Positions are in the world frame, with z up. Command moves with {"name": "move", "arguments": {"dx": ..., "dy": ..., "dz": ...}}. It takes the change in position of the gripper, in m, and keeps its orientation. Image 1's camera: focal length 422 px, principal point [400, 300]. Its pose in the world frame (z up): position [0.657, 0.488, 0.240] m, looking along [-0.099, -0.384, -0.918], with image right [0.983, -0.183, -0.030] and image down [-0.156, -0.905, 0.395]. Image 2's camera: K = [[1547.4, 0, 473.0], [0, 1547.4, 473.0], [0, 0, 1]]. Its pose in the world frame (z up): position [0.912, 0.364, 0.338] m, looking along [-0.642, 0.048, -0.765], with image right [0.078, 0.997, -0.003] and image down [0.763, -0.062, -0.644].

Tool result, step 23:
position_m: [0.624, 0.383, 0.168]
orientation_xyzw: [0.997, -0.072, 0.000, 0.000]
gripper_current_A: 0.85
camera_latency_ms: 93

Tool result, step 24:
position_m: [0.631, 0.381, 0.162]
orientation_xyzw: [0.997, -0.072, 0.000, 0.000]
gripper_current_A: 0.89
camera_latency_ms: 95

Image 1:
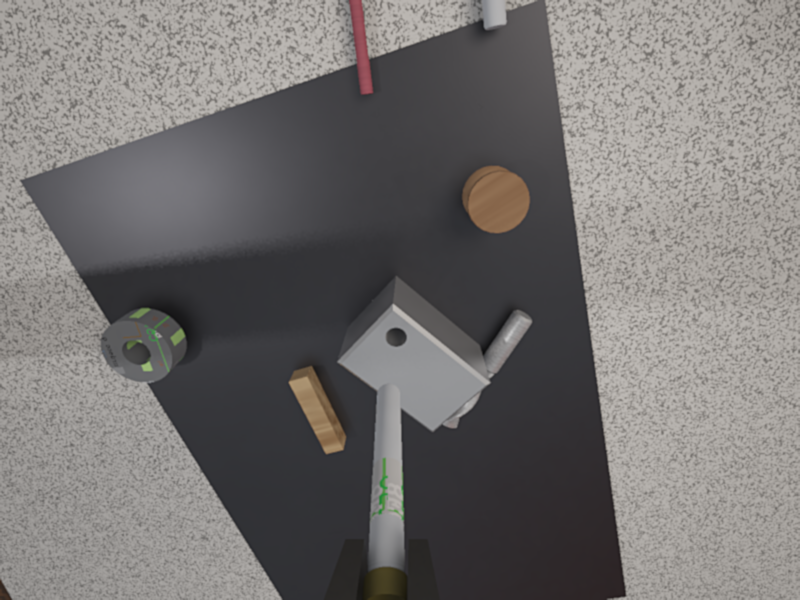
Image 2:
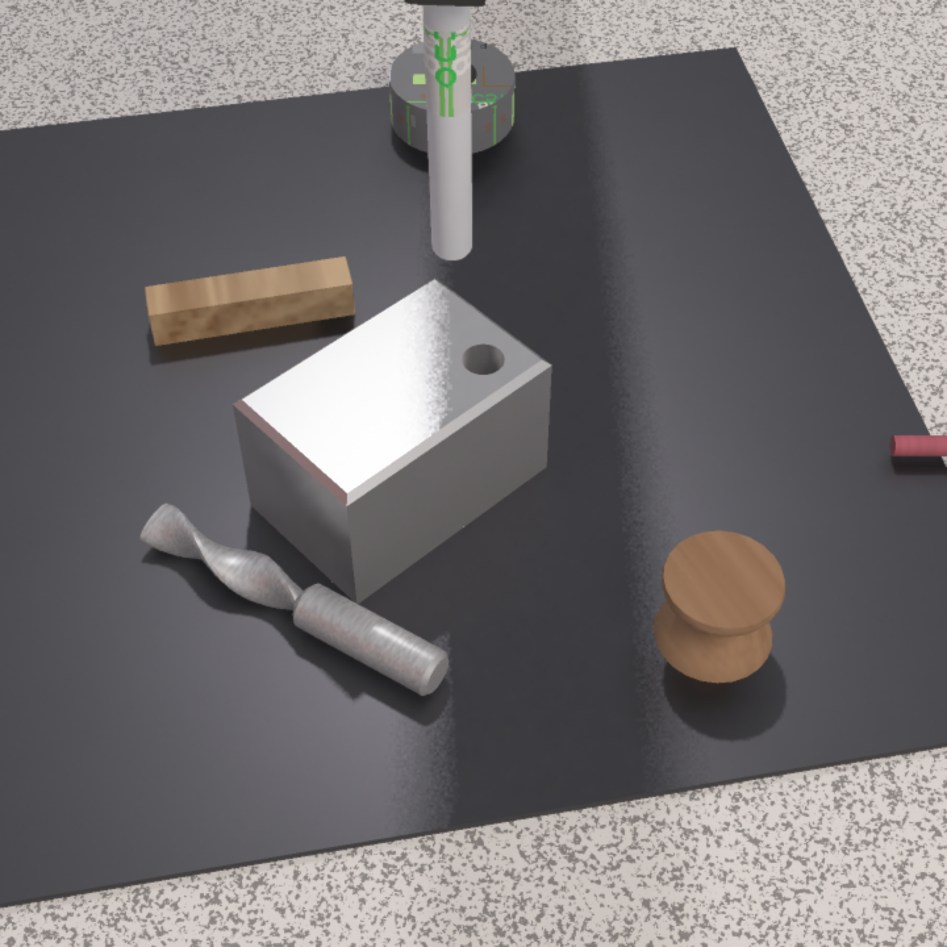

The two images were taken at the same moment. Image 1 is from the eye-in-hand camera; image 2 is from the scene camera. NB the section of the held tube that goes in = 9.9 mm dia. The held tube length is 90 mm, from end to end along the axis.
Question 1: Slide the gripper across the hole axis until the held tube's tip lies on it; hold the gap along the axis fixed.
{"name": "move", "arguments": {"dx": 0.003, "dy": 0.007, "dz": 0.000}}
